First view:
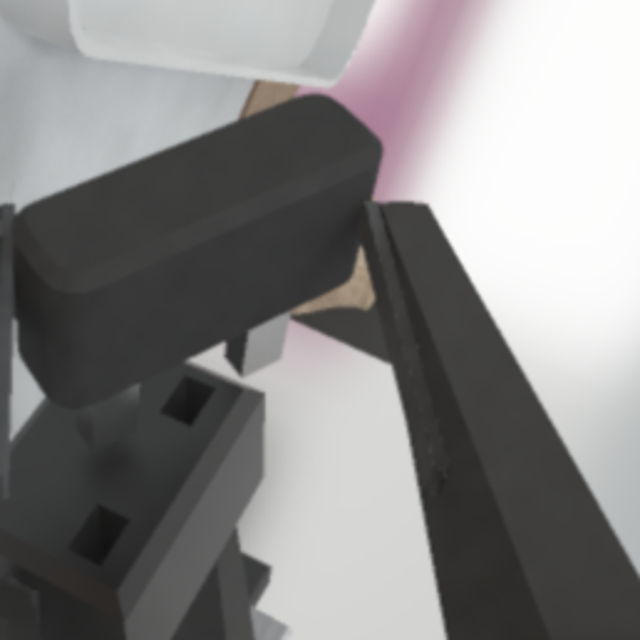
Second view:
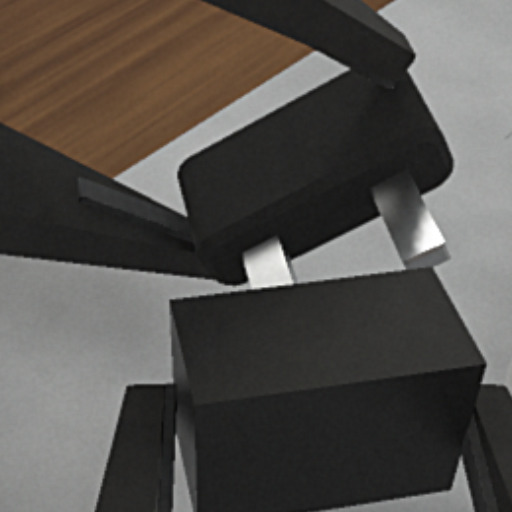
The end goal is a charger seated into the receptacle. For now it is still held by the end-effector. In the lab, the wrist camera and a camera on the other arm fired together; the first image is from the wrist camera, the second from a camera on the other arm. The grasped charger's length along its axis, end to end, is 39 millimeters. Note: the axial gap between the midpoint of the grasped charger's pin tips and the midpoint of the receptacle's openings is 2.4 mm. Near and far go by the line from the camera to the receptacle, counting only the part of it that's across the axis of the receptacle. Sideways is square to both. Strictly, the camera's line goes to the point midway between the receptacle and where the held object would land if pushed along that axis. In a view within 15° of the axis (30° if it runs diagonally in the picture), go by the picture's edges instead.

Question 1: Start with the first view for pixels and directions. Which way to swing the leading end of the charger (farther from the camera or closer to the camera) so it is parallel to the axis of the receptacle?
Closer
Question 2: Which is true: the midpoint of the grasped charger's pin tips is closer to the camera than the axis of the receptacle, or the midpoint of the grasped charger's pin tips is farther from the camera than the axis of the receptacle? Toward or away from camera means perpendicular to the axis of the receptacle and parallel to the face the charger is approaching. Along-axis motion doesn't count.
Farther
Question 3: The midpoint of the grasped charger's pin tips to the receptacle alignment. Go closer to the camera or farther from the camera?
Closer
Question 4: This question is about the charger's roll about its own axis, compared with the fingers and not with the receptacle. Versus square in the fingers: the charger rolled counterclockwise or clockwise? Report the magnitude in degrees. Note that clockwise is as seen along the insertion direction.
Counterclockwise, 29°
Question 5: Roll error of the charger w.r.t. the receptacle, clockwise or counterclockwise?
Clockwise
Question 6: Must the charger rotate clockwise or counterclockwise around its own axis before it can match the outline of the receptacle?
Counterclockwise
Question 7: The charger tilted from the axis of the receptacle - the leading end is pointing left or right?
Left
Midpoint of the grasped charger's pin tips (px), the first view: (181, 395)
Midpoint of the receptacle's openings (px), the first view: (145, 464)
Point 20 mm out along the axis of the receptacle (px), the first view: (136, 358)
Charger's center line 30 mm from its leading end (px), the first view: (197, 235)
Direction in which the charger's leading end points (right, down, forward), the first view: [0.00, 0.73, 0.68]
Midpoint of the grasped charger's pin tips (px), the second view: (357, 296)
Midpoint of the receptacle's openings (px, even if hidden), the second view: (296, 314)
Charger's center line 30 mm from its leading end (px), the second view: (305, 164)
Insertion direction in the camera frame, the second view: [0.19, 0.69, -0.70]
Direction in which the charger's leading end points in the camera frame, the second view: [0.19, 0.76, -0.62]
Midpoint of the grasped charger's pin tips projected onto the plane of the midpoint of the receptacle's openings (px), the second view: (362, 307)
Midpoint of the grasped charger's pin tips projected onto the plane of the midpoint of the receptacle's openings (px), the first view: (181, 406)
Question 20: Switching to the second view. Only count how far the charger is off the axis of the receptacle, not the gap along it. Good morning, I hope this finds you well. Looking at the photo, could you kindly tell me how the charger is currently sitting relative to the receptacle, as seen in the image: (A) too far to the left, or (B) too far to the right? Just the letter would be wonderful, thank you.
B
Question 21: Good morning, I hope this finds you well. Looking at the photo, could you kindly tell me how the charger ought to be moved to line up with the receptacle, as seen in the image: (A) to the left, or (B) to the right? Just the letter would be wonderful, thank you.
A
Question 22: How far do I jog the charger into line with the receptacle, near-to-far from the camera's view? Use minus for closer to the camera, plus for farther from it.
-3.7 mm
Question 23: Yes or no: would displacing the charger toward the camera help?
Yes
